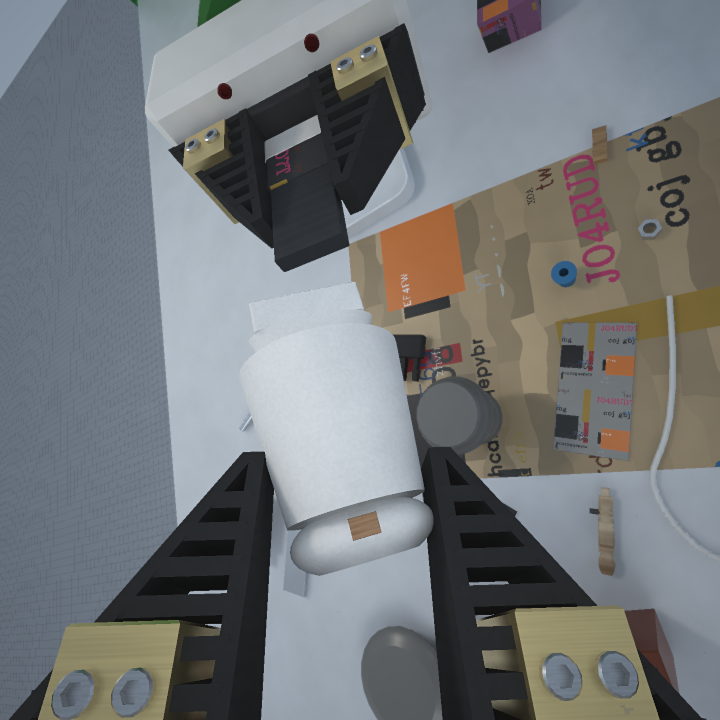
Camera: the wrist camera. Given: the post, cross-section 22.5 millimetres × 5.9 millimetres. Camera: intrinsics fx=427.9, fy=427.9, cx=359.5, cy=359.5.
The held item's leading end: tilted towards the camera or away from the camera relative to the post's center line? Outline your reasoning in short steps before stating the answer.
If it were straight, the held item would be seen about 52° from end-on
It's seen about 57° from end-on
Its tail end leans 57 - 52 = 5° away from the camera, so its leading end points towards the camera
So: towards

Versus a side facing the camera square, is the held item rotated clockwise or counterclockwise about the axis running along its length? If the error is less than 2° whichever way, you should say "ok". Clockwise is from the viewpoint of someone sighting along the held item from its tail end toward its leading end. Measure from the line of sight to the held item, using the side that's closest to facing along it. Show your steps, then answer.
Across its leading end, its midline runs from [252, 313] to [355, 292]
Square to the camera, that would run from [252, 314] to [355, 290]
So it's rolled about 3° clockwise
So: clockwise

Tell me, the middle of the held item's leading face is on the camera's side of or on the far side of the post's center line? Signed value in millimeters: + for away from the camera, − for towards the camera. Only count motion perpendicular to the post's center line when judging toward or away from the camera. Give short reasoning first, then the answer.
Leading end at [304, 302], post at [311, 253]
Gap along the axis ≈ 22.8 mm
Pushed straight on, it lands at [298, 238]
Its miss has a component of 15.8 px towards the camera
Scale that way ≈ 2.52 px/mm
Offset = 15.8 / 2.52 = 6.3 mm
So: -6.3

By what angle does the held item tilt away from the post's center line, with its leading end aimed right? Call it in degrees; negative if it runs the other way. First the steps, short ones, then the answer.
Leading end at [304, 302]
50 mm back along its center line: [354, 498]
If it were straight, that would be at [324, 500]
The difference has a component of 30.0 px right
At about 4.87 px/mm, that's 30.0 / 4.87 = 6.2 mm
Its tail end leans asin(6.2 / 50) = 7° that way, so its leading end points left
So: -7

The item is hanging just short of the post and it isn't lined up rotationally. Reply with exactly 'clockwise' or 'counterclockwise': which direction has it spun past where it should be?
clockwise

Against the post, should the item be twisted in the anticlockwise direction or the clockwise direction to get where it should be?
anticlockwise

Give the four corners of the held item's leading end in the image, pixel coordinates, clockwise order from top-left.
[248, 302], [355, 280], [354, 302], [256, 323]

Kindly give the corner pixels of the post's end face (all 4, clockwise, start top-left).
[273, 261], [342, 232], [350, 245], [284, 272]

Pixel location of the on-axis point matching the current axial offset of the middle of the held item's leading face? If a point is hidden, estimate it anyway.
[319, 315]
